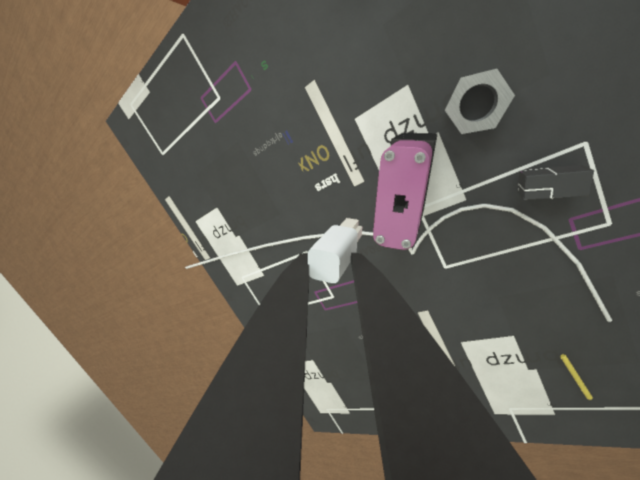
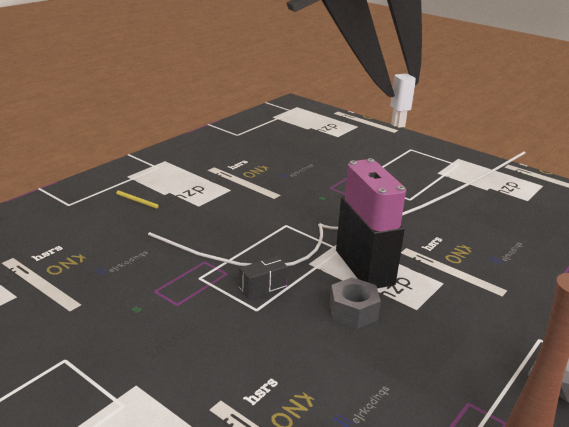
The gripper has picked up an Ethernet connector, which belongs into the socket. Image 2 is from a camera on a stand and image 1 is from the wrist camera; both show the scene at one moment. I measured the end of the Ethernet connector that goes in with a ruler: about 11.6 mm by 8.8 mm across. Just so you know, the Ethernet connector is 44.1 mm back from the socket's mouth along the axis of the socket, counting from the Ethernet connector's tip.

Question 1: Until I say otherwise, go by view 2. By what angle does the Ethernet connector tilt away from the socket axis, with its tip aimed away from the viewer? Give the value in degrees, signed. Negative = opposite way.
0

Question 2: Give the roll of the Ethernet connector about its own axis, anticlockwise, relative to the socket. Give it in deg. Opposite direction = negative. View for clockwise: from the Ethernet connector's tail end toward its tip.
0

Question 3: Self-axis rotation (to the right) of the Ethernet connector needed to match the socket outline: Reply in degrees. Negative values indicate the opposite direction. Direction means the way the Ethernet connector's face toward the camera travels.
0

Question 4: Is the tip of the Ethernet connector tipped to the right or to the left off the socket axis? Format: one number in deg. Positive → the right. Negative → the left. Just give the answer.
0

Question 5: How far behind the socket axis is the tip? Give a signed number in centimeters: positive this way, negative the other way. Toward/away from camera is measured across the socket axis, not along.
1.19

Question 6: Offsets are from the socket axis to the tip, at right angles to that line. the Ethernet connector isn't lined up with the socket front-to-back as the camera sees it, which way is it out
back, away from the camera
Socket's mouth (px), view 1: (399, 203)
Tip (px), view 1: (352, 229)
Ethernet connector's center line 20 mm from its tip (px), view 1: (340, 244)
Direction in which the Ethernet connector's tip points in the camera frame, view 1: [0.38, -0.41, 0.83]
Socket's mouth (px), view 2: (375, 175)
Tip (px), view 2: (398, 124)
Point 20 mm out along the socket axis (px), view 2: (377, 154)
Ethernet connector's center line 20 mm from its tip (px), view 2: (401, 102)
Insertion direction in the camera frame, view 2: [-0.04, 0.87, 0.50]
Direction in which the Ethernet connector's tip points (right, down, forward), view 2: [-0.04, 0.87, 0.50]
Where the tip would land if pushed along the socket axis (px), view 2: (391, 171)
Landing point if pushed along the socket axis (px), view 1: (371, 204)
